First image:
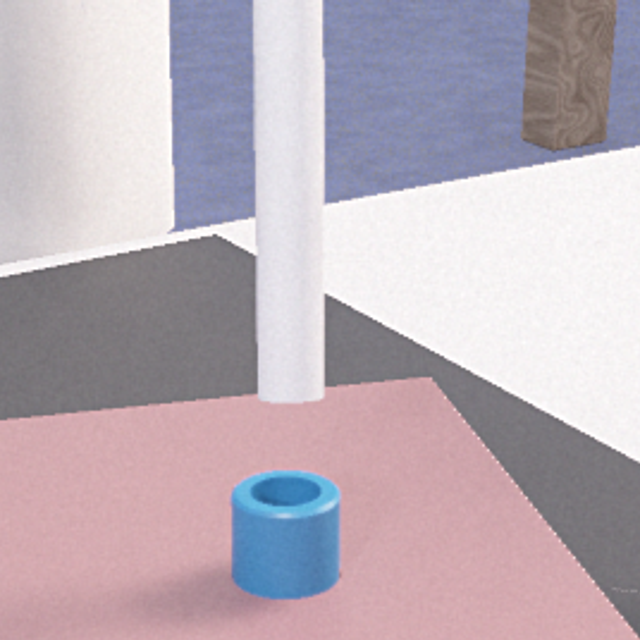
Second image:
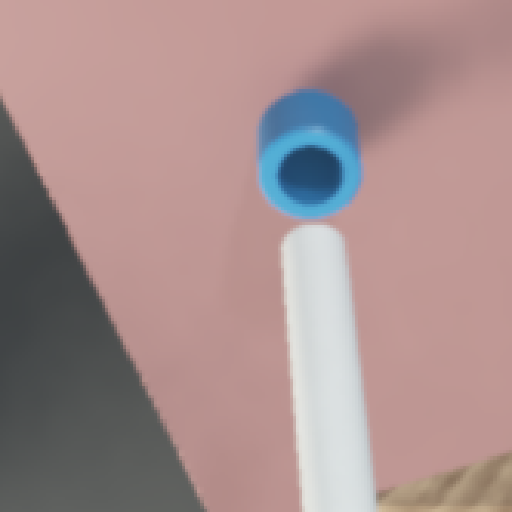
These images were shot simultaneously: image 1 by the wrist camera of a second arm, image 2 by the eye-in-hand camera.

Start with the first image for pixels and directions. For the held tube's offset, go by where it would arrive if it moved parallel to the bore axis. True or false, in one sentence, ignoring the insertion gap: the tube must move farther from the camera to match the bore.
False, it must not move farther from the camera.
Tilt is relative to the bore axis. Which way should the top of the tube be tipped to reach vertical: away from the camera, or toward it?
toward
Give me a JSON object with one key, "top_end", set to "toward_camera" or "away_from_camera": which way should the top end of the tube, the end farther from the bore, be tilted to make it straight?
{"top_end": "toward_camera"}
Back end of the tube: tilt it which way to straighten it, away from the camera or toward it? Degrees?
Toward the camera, 13.9°
